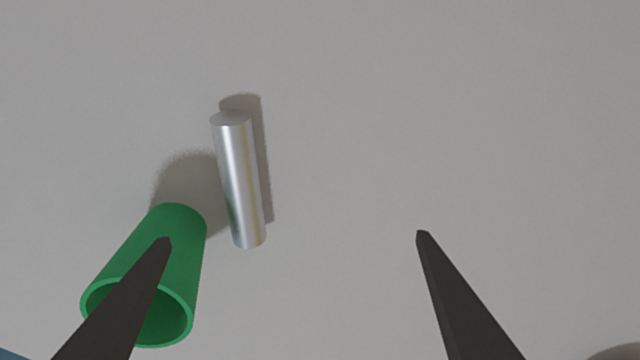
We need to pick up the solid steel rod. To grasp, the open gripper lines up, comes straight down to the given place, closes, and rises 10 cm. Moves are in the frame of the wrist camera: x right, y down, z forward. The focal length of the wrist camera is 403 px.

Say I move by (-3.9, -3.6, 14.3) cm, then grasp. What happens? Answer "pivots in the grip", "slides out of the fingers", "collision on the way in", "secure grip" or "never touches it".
secure grip

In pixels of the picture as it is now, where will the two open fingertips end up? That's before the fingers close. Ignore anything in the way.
(191, 155) and (307, 152)
